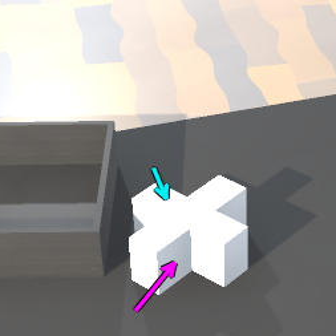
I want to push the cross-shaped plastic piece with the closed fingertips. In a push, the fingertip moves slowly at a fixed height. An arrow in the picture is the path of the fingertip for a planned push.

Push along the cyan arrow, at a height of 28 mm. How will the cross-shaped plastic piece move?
It slides, and turns counterclockwise by about 10° (seen from above).
